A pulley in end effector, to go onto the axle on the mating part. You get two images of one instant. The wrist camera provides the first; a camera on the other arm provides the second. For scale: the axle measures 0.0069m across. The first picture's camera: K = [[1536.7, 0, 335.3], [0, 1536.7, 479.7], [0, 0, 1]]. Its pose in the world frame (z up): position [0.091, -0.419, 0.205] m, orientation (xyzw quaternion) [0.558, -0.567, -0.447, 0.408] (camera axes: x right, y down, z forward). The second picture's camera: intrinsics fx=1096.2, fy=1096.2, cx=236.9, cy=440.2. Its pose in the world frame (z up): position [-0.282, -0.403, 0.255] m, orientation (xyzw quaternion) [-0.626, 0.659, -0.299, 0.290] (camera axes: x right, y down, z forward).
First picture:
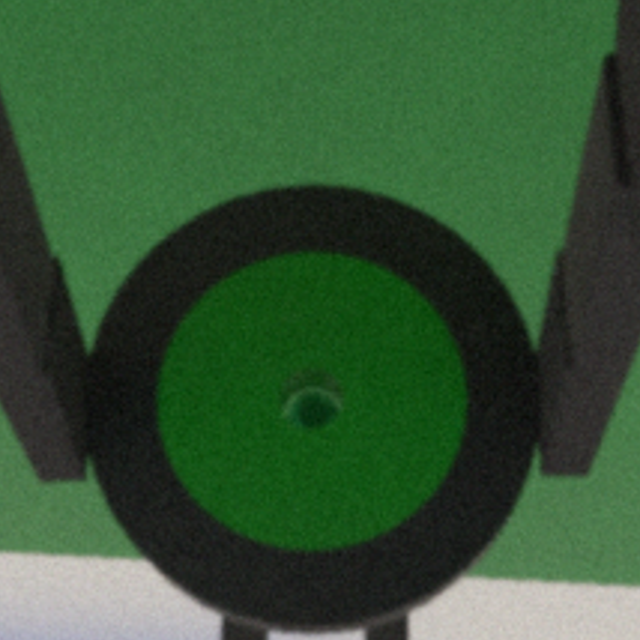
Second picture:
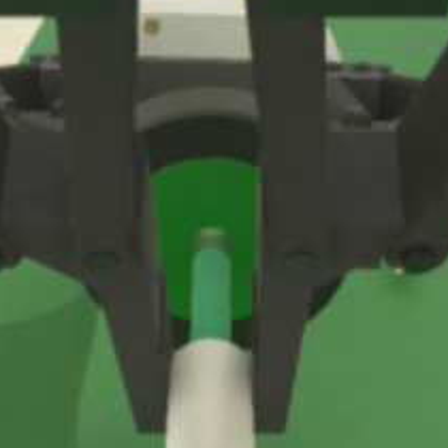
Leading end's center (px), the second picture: [211, 245]

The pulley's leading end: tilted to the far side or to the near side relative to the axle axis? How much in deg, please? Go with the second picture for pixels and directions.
0°
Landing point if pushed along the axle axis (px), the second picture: [211, 253]
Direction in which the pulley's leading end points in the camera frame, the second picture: [0.01, 0.69, -0.73]
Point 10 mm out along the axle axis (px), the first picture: [311, 392]
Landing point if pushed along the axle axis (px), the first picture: [314, 423]

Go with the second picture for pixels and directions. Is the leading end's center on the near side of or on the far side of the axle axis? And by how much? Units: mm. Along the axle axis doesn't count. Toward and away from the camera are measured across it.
Near side, 1.3 mm
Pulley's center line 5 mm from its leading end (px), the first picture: [312, 407]
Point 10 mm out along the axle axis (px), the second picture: [211, 230]
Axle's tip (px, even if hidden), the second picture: [211, 258]
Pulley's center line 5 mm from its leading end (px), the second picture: [211, 231]
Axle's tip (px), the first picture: [313, 413]

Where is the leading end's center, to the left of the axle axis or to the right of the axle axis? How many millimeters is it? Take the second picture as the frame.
Right, 0.1 mm
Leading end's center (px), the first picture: [313, 418]
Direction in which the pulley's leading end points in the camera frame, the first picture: [0.01, 0.22, 0.97]
